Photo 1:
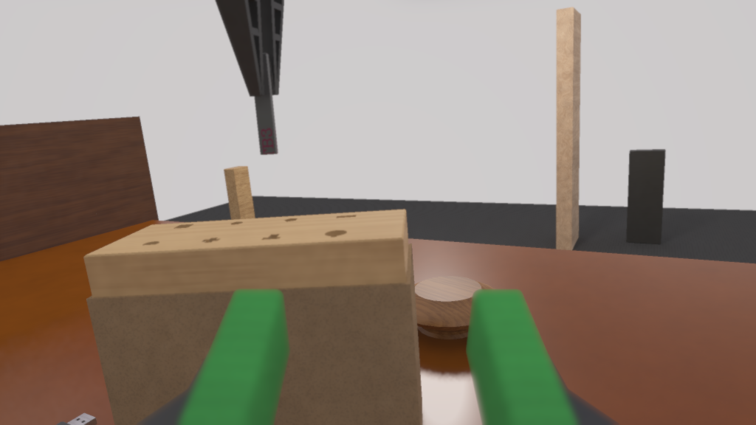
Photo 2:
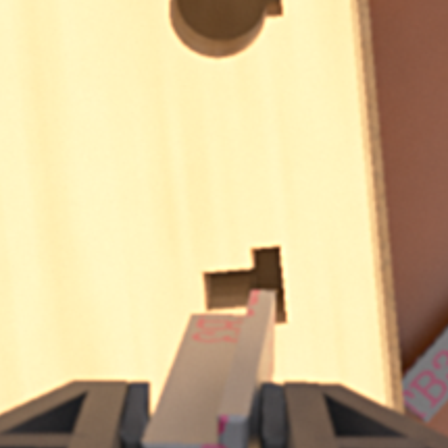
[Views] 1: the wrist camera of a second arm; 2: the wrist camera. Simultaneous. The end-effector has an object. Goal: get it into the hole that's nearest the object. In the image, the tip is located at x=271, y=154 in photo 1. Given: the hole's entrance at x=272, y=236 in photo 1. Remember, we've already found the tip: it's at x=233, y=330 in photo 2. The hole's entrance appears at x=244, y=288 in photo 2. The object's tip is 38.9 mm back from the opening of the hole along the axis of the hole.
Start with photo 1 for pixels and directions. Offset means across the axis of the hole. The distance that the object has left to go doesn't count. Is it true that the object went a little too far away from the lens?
No

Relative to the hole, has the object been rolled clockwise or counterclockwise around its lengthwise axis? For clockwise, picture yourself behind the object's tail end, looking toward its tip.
clockwise

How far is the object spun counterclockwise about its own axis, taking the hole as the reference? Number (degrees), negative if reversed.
-6

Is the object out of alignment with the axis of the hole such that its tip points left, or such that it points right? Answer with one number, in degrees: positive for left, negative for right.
1

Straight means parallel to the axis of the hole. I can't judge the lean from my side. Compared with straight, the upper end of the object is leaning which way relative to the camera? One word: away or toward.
away

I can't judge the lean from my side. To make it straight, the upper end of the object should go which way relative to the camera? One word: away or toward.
toward
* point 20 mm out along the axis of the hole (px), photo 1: x=267, y=195
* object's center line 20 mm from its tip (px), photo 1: x=267, y=109
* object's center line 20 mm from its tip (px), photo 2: x=217, y=384
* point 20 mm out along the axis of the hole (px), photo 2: x=241, y=331
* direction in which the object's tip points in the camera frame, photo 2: [0.07, -0.12, 0.99]
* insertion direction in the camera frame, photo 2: [0.03, -0.13, 0.99]
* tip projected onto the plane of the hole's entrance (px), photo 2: x=239, y=247
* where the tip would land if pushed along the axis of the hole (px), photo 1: x=282, y=236

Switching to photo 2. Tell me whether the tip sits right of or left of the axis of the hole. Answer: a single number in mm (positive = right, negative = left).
-0.5
